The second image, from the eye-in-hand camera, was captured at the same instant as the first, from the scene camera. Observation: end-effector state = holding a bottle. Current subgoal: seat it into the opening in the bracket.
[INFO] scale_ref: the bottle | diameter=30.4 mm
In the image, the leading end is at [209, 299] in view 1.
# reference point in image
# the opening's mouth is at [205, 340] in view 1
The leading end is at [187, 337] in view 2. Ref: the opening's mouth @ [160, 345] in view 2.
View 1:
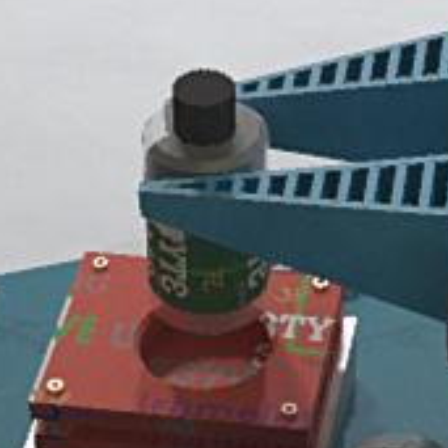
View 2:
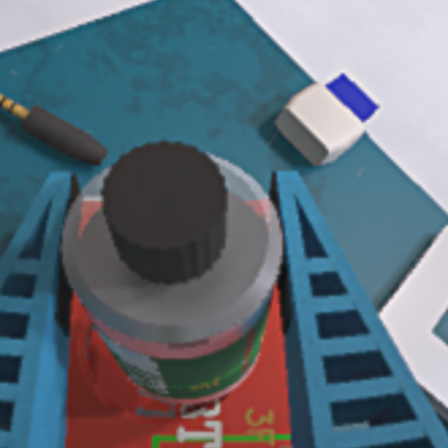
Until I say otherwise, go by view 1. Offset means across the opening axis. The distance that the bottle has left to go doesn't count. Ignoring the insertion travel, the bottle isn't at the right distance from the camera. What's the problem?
It's too far from the camera.

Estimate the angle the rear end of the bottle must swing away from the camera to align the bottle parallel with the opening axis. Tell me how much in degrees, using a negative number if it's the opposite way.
1.3

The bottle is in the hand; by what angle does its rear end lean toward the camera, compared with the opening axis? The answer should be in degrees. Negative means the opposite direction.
1.3
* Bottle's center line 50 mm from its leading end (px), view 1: [205, 141]
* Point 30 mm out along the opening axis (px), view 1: [200, 247]
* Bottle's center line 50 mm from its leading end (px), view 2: [171, 245]
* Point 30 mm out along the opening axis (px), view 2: [151, 302]
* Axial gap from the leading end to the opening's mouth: 8.6 mm
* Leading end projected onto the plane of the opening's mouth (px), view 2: [188, 347]
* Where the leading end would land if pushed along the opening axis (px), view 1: [210, 325]

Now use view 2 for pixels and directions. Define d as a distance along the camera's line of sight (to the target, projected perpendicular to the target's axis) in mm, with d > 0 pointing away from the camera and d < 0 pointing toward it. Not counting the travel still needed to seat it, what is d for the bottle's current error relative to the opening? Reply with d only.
-1.3
